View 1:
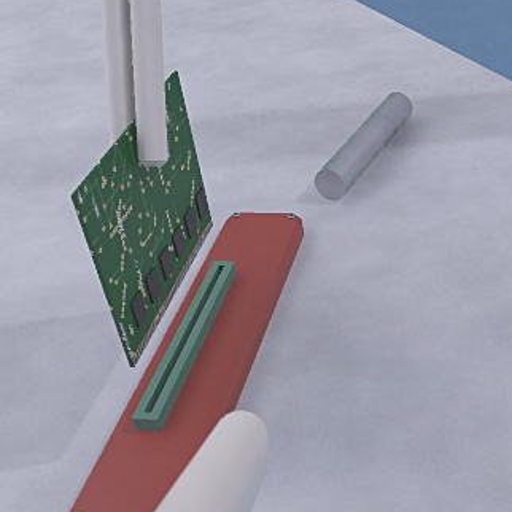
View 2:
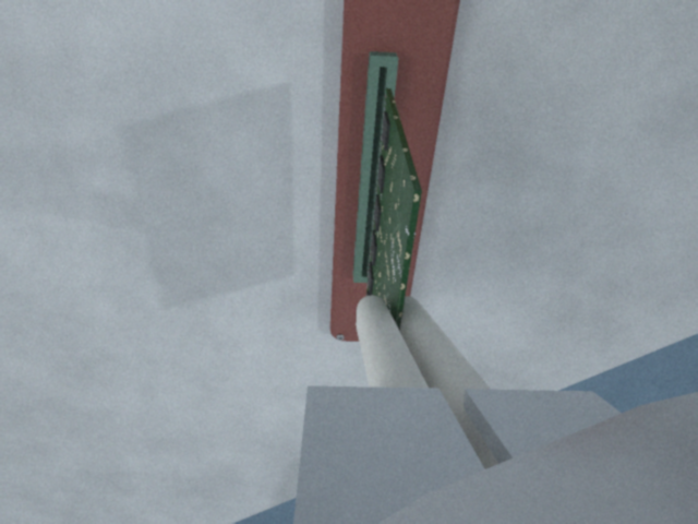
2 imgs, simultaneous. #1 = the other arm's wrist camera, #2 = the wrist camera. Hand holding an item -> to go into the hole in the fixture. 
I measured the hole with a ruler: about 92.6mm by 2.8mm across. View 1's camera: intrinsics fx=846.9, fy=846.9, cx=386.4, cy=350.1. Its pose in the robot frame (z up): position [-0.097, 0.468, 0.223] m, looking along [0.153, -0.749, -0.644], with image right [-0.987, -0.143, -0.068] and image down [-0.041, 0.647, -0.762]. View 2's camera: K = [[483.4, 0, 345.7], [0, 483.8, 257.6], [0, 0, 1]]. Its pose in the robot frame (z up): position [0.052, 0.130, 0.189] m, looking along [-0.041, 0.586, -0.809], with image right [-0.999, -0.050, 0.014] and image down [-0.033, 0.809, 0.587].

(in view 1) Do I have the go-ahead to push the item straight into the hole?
Yes. It's lined up and straight, so slide it straight in.
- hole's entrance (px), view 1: (188, 331)
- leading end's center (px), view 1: (176, 289)
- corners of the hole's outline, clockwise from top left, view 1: (217, 267), (223, 267), (152, 410), (145, 409)
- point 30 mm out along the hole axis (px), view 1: (170, 269)
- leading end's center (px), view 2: (375, 214)
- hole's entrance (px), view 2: (372, 186)
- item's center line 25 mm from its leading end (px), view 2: (380, 253)
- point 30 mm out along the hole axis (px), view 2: (377, 226)
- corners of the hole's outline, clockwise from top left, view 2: (379, 70), (387, 70), (367, 275), (361, 274)
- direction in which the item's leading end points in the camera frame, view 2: [-0.02, -0.59, 0.81]
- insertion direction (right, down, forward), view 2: [-0.01, -0.59, 0.81]
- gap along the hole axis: 21.1 mm
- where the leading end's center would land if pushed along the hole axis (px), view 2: (372, 187)
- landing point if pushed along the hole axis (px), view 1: (188, 331)
